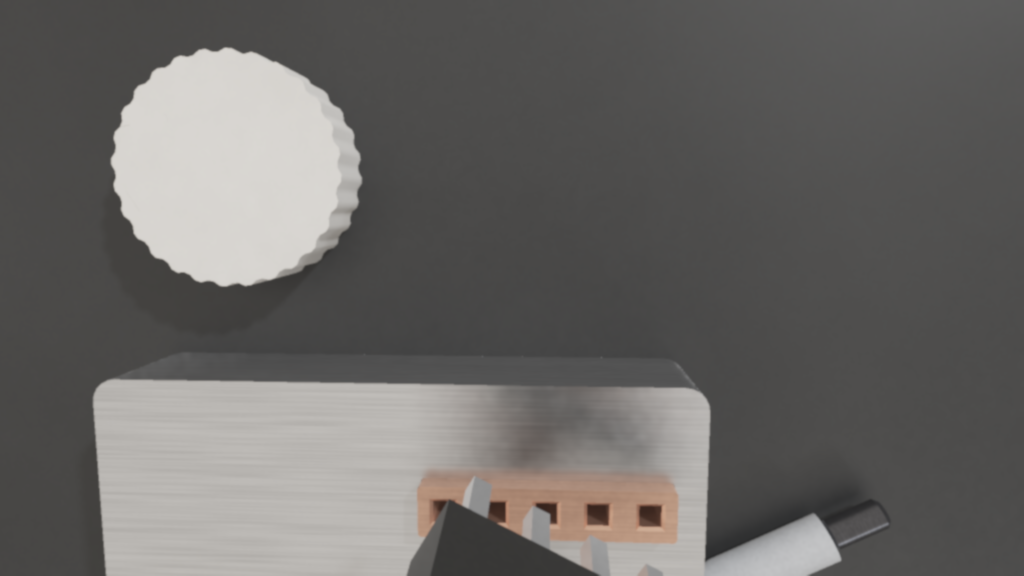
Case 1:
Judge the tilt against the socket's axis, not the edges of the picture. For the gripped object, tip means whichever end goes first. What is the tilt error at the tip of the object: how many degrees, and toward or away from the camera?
10.7° toward the camera
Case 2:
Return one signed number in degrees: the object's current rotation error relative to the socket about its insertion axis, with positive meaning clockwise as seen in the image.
29.5
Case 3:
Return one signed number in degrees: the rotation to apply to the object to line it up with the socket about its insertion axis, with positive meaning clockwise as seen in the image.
-29.5
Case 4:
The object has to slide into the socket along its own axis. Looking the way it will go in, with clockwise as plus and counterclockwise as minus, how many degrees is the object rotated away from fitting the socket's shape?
+29.5°
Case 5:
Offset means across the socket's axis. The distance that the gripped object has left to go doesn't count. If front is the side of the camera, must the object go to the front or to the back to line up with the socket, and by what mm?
To the back, 6 mm.
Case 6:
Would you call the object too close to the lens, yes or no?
Yes
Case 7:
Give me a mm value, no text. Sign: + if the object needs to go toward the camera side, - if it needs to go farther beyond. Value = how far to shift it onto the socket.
-6
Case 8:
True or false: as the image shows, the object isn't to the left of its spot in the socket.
True
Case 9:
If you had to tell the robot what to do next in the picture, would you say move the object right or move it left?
I'd say move it left.
